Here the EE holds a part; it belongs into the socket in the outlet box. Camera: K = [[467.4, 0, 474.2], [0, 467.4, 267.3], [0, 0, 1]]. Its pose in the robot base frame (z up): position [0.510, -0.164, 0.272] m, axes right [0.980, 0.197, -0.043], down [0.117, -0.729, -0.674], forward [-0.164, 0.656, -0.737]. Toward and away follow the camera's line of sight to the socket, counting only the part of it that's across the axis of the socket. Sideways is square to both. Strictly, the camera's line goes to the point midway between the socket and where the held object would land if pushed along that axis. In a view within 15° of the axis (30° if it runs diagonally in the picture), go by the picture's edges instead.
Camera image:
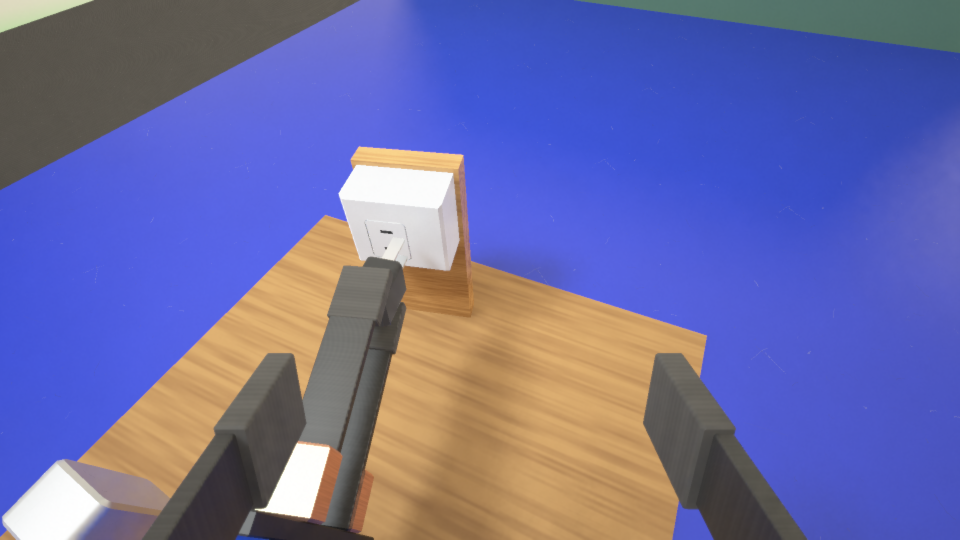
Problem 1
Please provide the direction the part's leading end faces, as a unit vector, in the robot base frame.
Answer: [0.05, 1.00, -0.01]
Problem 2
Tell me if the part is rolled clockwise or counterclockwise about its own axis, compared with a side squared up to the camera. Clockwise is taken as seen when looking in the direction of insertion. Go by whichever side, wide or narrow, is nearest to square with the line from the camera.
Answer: Counterclockwise
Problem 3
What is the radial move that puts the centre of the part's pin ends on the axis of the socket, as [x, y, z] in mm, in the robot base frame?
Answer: [-10.0, 0.0, -3.9]
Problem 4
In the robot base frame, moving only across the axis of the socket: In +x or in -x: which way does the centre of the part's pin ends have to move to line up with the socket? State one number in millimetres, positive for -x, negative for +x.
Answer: 10.0
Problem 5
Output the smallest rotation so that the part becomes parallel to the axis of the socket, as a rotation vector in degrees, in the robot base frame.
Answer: [1, 0, 3]
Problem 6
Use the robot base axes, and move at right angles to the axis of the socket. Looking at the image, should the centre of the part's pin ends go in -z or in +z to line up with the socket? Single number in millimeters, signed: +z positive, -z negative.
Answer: -3.9
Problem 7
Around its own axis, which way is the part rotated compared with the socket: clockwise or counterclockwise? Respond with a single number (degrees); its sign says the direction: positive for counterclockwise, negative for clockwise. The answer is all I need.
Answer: -2
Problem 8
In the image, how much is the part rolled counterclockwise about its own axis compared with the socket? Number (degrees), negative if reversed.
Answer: -2
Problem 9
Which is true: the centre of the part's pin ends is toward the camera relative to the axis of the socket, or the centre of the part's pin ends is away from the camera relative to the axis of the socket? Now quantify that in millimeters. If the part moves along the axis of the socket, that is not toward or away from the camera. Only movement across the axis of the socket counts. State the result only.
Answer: Toward, 7.9 mm
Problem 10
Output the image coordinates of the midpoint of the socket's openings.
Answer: (388, 240)
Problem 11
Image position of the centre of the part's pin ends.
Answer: (401, 247)
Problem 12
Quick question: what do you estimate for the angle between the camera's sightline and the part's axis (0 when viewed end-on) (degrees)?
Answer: 50°
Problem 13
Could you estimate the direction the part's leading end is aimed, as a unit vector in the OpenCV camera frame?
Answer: [0.25, -0.71, 0.65]
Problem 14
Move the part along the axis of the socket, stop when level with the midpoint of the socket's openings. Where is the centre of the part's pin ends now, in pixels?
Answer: (405, 237)
